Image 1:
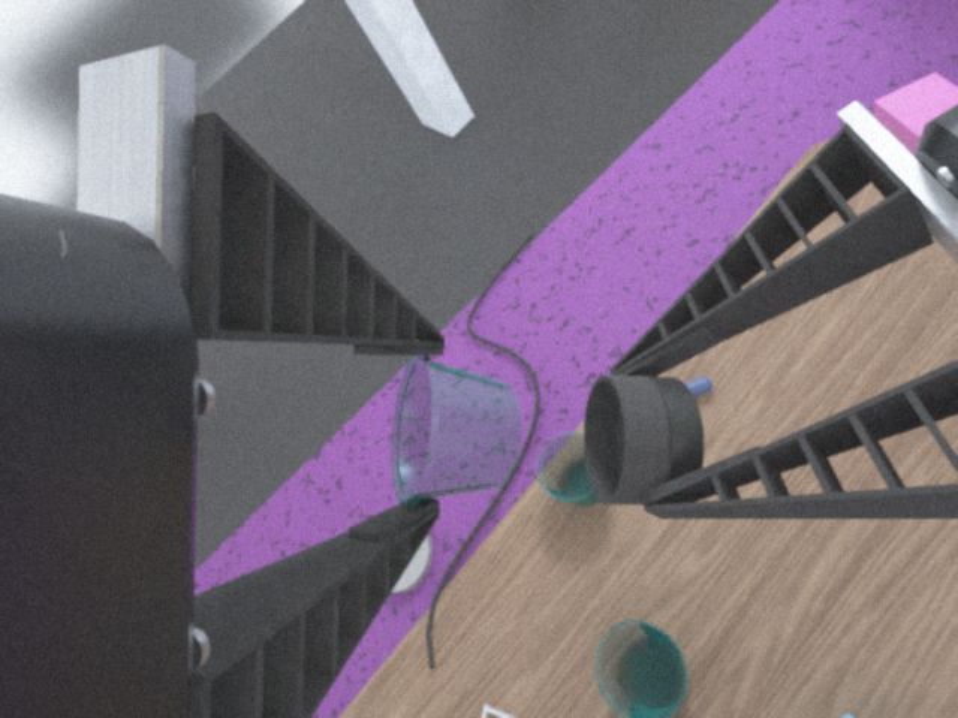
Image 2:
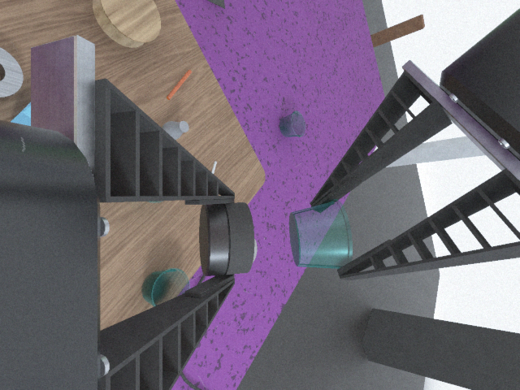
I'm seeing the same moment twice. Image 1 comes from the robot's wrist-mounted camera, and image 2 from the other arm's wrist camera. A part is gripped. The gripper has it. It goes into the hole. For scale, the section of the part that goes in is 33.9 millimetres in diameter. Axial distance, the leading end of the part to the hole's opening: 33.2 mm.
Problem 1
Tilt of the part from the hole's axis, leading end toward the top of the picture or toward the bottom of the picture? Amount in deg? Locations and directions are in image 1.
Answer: 3 deg down
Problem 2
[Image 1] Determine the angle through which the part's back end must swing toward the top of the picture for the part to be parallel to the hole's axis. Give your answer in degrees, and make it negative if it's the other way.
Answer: -3
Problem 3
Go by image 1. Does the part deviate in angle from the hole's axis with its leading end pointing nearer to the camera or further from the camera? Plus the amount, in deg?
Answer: 15 deg further
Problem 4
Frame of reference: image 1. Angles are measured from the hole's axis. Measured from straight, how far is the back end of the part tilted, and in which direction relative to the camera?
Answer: 15°, toward the camera
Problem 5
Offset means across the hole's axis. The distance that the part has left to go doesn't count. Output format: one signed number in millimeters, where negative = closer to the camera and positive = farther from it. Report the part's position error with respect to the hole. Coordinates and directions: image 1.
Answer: 4.4
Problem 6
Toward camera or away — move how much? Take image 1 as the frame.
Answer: 4.4 mm toward the camera.
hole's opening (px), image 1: (602, 438)
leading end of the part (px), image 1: (498, 434)
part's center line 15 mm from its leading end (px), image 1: (454, 431)
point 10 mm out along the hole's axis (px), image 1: (572, 438)
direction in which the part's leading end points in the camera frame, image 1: [0.93, 0.12, 0.36]
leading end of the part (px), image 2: (293, 239)
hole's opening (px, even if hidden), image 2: (244, 237)
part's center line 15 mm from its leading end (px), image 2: (317, 236)
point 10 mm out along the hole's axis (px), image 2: (260, 236)
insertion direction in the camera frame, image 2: [-0.95, 0.00, -0.31]
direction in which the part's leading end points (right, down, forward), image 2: [-0.99, 0.09, -0.06]
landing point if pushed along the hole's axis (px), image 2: (242, 241)
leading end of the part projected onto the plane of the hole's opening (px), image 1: (597, 436)
